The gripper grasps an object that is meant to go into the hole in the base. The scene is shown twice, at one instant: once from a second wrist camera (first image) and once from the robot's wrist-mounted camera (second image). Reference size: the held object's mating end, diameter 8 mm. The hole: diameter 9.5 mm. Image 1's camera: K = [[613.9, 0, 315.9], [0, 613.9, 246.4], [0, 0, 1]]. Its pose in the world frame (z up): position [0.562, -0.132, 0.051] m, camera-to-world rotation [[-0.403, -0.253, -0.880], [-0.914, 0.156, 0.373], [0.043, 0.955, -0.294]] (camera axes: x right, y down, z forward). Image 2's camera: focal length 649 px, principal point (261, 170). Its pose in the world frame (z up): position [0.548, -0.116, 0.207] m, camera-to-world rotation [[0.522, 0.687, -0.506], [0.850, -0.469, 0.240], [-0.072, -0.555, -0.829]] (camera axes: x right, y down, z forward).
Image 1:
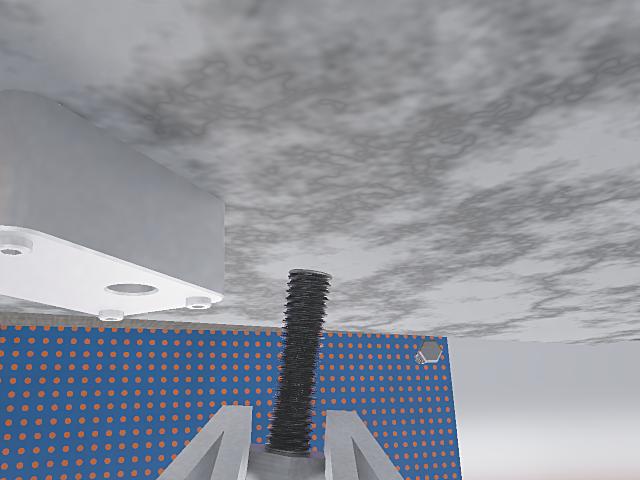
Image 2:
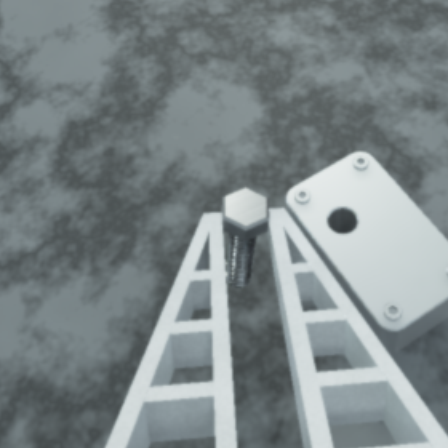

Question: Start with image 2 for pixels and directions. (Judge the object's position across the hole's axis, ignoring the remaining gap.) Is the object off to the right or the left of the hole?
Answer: It's off to the left.

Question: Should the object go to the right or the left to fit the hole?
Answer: It should go to the right.

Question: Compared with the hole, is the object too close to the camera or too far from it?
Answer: Too close

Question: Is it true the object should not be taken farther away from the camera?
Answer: No

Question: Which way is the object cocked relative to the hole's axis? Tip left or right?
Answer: Left

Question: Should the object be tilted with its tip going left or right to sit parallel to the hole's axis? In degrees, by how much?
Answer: 9 degrees right

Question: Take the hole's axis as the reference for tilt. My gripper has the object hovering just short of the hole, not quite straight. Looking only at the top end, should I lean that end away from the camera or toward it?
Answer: Toward the camera.

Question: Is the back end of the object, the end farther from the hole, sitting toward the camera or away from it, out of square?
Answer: Away from it
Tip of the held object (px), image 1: (310, 273)
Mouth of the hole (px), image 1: (131, 290)
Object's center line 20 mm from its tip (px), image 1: (295, 389)
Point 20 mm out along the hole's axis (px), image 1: (126, 393)
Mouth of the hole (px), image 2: (342, 220)
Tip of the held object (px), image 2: (238, 277)
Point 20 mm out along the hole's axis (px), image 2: (344, 187)
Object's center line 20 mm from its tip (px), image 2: (242, 240)
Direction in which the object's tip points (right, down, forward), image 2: [-0.08, 0.65, 0.76]
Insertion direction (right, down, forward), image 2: [0.07, 0.56, 0.83]
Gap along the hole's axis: 2.1 mm
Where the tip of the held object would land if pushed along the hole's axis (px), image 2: (239, 280)
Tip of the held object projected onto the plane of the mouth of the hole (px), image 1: (310, 261)
